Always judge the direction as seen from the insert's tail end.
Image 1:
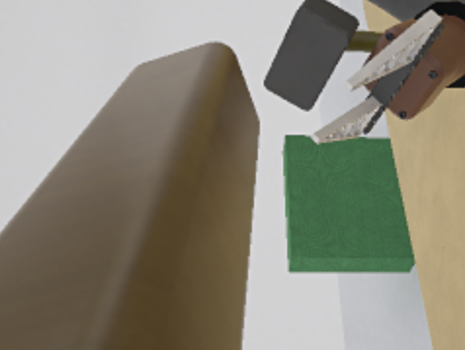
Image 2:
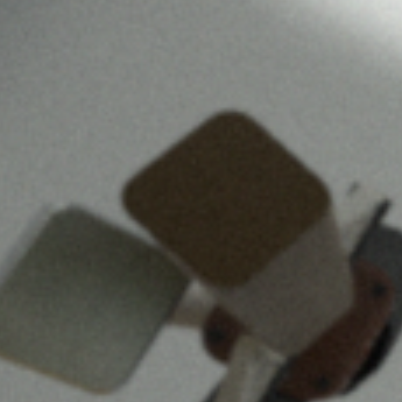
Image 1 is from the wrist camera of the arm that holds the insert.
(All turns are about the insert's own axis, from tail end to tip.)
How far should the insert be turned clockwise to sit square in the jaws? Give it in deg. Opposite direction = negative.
16

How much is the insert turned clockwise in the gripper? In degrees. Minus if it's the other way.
-16
